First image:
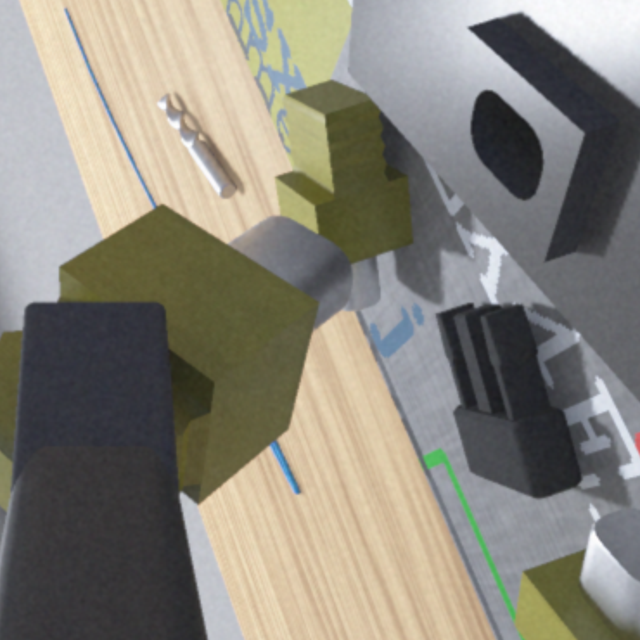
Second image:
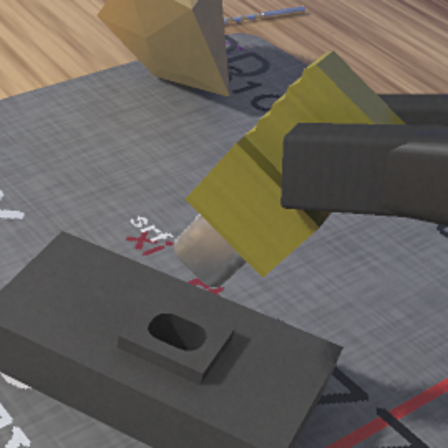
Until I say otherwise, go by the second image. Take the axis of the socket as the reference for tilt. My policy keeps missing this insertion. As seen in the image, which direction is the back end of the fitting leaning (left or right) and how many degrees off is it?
Right, 28 degrees
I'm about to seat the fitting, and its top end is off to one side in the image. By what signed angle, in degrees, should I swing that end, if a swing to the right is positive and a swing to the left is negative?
-28°
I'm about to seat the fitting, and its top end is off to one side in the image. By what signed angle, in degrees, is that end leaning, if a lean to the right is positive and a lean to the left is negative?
28°
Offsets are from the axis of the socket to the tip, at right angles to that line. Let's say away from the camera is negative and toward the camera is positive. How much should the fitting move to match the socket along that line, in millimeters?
-6.4 mm
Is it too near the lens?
Yes
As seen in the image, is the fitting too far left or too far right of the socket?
Too far right
